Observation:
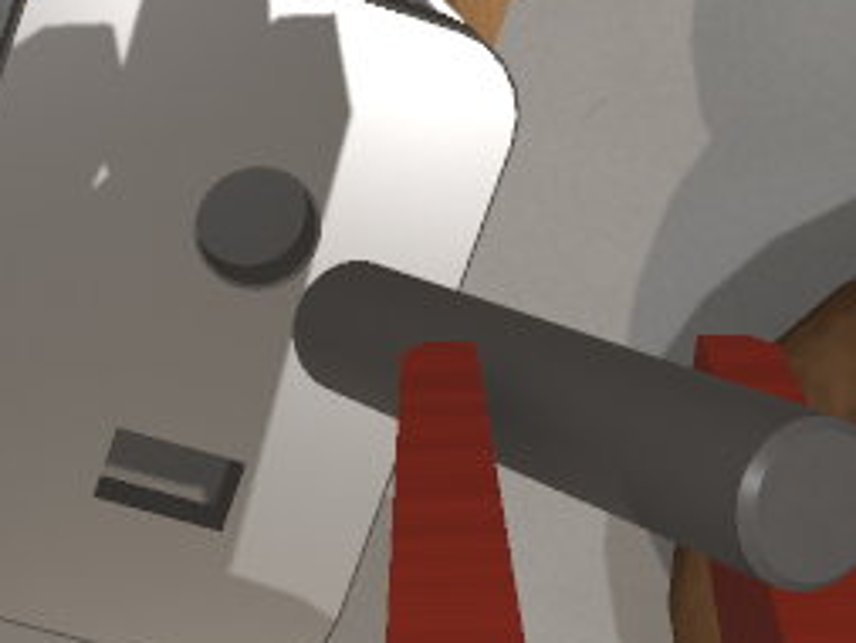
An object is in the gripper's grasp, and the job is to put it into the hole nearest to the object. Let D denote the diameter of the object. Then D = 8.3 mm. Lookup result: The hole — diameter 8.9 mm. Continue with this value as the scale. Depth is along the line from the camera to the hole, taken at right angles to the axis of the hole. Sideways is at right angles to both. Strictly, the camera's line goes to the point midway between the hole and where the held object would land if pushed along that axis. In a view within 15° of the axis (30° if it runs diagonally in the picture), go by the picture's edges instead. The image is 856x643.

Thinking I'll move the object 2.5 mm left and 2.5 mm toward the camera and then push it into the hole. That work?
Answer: Not yet. That move goes the wrong way. Tilt the object's back end 17.3° left, pivoting on its leading end. Shift the object 2.5 mm left and 2.5 mm away from the camera. Then slide it straight in.

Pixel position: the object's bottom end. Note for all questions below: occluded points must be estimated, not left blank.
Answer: [350, 325]

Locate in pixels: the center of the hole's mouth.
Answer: [258, 228]

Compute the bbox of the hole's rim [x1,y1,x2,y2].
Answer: [198, 170, 317, 285]

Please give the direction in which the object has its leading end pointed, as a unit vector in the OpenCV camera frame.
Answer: [-0.44, -0.12, 0.89]

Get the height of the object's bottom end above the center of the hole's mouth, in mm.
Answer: 35.3 mm

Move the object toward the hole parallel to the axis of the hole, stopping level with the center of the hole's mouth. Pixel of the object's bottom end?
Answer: [273, 184]

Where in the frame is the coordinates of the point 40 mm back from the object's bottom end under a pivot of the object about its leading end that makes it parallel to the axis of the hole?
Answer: [484, 571]
